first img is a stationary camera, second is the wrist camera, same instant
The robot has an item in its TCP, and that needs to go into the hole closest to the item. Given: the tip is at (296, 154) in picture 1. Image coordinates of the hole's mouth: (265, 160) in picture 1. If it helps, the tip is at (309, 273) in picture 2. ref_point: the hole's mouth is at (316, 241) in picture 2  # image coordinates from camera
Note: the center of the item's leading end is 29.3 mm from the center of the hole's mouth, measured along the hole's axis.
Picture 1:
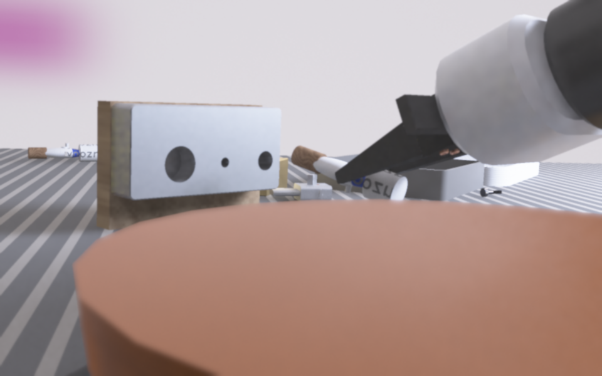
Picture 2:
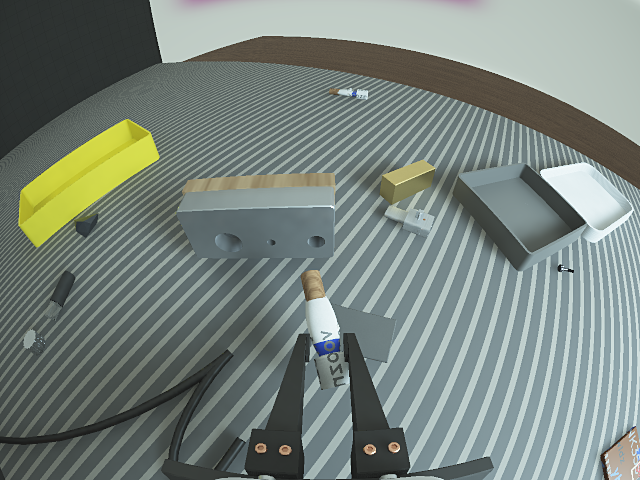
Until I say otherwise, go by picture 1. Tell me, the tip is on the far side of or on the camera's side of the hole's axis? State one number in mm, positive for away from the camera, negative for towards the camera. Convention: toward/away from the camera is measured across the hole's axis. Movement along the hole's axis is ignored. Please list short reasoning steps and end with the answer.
Picture 1: tip at (296, 154), hole at (265, 160)
Picture 2: tip at (309, 273), hole at (316, 241)
Let g be the gap along the axis, d the offset away from picture 1's camera, and s the offset downward in picture 1
s ≈ -5.6 mm
In picture 1 it looks 16.5 mm out along the axis: 0.66 g + 0.75 d + 0.01 s = 16.5
In picture 2 it looks -3.4 mm across the axis (right is positive): 1.0 d - 0.08 s = -3.4
Solving: g = 29.5 mm, d = -3.8 mm
Answer: -3.8

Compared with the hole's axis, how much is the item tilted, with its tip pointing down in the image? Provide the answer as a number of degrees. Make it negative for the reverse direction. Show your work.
Tip at (296, 154)
50 mm back along its center line: (375, 184)
If it were straight, that would be at (366, 163)
The difference has a component of 19.3 px down in the image
At about 1.98 px/mm, that's 19.3 / 1.98 = 9.7 mm
Its rear end leans asin(9.7 / 50) = 11° that way, so its tip points up in the image
Answer: -11

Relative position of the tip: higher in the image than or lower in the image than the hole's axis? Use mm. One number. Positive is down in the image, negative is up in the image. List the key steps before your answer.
Tip at (296, 154), hole at (265, 160)
Gap along the axis ≈ 29.3 mm
Pushed straight in, it lands at (261, 150)
Its miss has a component of 9.7 px up in the image
Scale that way ≈ 1.74 px/mm
Offset = 9.7 / 1.74 = 5.6 mm
Answer: -5.6

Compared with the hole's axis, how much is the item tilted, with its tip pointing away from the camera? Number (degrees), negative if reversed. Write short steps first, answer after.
Tip at (296, 154)
50 mm back along its center line: (375, 184)
If it were straight, that would be at (366, 163)
The difference has a component of 16.3 px away from the camera
At about 1.28 px/mm, that's 16.3 / 1.28 = 12.7 mm
Its rear end leans asin(12.7 / 50) = 15° that way, so its tip points towards the camera
Answer: -15
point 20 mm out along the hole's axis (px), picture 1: (289, 164)
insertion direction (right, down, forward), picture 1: [-0.69, -0.12, 0.71]
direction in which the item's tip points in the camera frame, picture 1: [-0.81, -0.32, 0.49]
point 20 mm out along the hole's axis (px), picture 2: (316, 267)
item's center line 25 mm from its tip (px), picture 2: (320, 315)
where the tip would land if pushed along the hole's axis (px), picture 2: (311, 235)

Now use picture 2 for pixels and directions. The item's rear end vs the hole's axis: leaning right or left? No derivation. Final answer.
right

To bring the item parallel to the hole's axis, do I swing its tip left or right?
right

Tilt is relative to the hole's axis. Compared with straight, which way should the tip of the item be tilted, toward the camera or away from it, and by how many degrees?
Away from the camera, 13°

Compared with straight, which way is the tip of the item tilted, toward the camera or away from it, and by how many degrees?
Toward the camera, 13°
